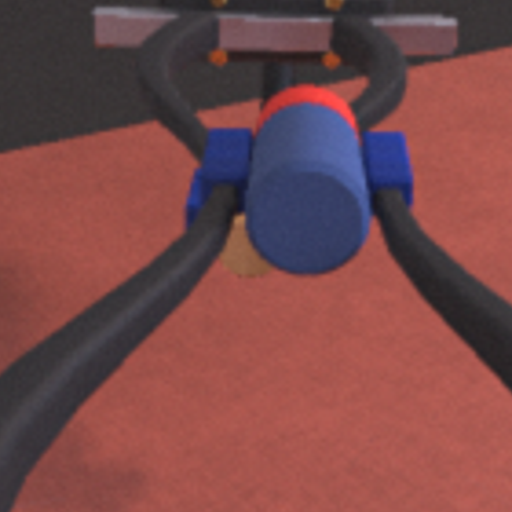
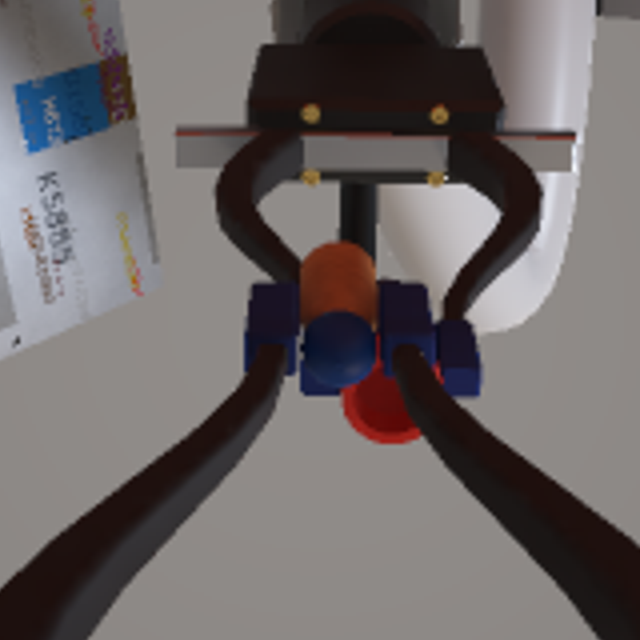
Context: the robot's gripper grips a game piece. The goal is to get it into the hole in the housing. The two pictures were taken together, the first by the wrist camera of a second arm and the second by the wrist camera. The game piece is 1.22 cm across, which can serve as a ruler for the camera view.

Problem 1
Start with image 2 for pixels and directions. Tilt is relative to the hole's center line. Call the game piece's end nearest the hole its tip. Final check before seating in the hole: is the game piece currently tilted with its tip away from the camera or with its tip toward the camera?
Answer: It is tilted with its tip 6.2° toward the camera.

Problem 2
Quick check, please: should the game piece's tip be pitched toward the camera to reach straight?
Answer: No

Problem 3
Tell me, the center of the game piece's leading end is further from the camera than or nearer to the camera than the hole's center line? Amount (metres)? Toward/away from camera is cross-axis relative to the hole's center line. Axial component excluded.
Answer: nearer, 0.024 m

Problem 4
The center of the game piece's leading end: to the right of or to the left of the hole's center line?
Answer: left

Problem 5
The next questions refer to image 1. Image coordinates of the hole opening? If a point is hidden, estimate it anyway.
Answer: (306, 134)

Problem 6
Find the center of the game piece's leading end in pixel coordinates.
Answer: (249, 250)

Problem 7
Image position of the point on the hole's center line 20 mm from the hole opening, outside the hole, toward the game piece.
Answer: (305, 101)

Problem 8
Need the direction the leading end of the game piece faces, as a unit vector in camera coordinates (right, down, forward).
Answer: [0.00, 0.42, -0.91]

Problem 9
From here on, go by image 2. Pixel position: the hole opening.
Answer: (393, 399)

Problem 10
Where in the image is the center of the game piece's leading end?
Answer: (337, 274)

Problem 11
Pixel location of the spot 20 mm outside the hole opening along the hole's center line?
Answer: (398, 457)

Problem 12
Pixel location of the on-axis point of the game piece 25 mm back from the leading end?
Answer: (339, 353)

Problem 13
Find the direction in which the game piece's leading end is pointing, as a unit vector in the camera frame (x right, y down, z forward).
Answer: [0.01, -0.47, 0.88]

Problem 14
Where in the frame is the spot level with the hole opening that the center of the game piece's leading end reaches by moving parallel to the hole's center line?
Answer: (337, 269)

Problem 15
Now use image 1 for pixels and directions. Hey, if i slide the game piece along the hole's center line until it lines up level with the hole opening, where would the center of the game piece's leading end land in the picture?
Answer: (248, 256)

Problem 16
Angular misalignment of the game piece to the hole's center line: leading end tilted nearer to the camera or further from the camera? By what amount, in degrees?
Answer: Unclear from this view: probably between 2.0° nearer and 27.0° further. A closer look or another angle would help.

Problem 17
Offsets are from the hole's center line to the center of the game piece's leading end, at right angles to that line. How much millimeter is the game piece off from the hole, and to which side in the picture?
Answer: 9 mm to the left

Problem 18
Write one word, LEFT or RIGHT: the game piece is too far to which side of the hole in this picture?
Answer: LEFT
